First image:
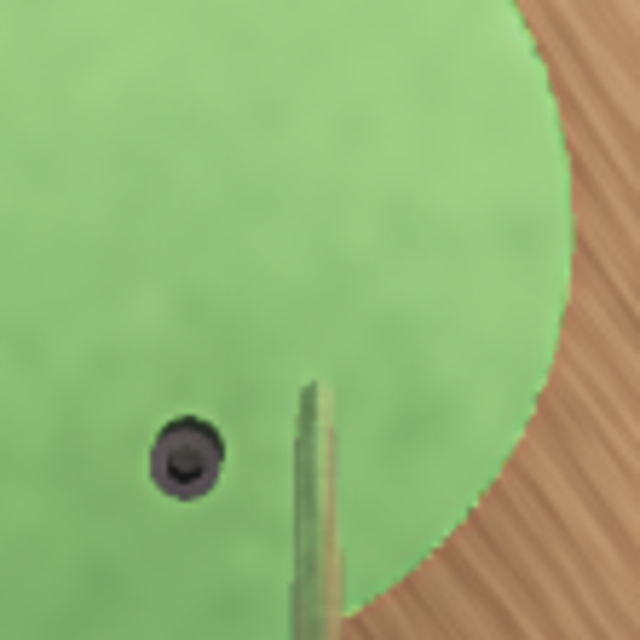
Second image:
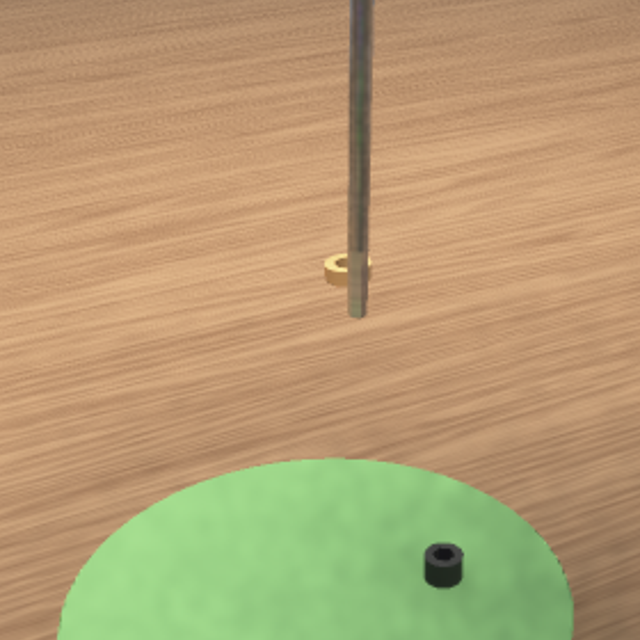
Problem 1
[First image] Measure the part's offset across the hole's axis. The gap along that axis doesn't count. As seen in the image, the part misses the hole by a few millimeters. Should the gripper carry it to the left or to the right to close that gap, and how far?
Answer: To the left, 10 mm
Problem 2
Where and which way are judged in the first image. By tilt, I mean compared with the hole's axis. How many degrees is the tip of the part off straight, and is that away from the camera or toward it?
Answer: 2°, toward the camera
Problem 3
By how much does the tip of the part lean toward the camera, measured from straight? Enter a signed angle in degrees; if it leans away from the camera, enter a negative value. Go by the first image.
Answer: 2°
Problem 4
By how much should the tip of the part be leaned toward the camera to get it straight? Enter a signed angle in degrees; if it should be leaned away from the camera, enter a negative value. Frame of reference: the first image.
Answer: -2°
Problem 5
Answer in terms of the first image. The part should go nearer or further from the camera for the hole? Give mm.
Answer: Further, 18 mm.
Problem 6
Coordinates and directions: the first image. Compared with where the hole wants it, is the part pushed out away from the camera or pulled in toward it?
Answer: Pulled in
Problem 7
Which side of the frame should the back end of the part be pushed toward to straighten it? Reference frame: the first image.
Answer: Left
